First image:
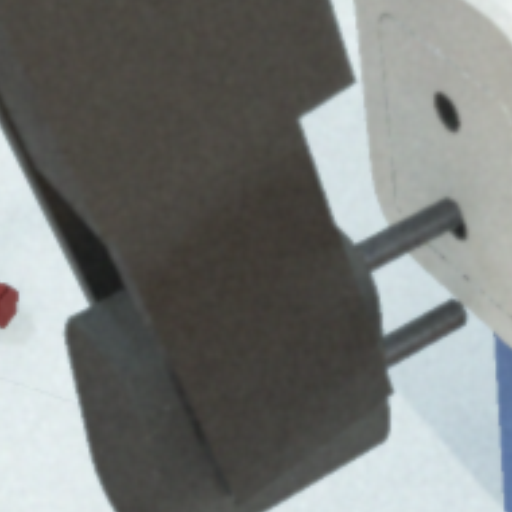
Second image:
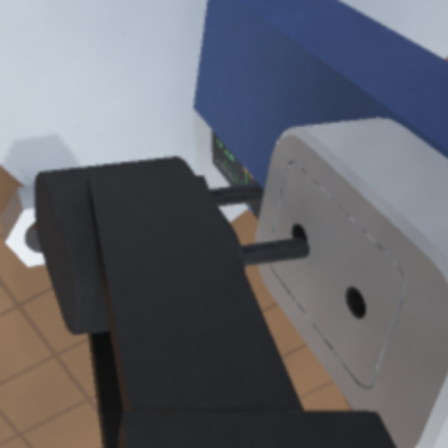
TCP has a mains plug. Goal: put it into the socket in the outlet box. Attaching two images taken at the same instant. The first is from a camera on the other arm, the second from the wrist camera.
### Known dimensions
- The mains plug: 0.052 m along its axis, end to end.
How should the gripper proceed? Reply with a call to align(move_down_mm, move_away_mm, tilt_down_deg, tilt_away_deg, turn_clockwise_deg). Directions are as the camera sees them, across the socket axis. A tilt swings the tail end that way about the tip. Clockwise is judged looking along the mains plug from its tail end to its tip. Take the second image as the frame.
align(11.2, -12.0, 0, 0, -1)
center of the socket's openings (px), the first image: (450, 168)
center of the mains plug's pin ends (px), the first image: (457, 261)
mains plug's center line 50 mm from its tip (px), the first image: (131, 438)
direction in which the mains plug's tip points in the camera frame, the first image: [0.75, -0.38, 0.54]
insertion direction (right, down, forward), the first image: [0.75, -0.38, 0.54]
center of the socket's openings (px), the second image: (325, 267)
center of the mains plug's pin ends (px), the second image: (281, 218)
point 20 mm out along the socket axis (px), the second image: (232, 281)
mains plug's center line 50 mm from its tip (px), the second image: (62, 246)
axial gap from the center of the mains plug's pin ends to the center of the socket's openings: 0 mm
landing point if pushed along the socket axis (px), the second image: (281, 218)
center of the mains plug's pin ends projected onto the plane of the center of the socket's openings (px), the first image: (458, 260)
